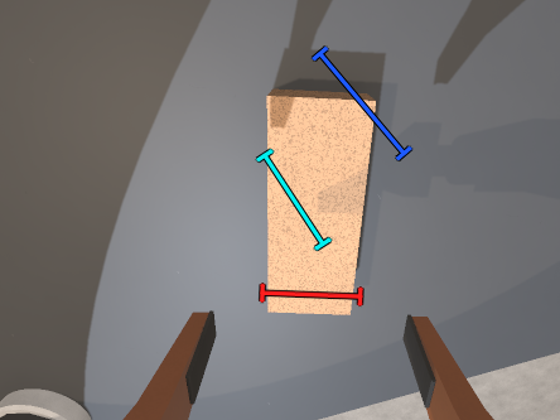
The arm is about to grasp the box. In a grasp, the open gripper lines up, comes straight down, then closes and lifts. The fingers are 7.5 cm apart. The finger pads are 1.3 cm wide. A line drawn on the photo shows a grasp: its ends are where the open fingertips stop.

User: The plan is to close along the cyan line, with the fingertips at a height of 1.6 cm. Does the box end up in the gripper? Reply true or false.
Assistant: false
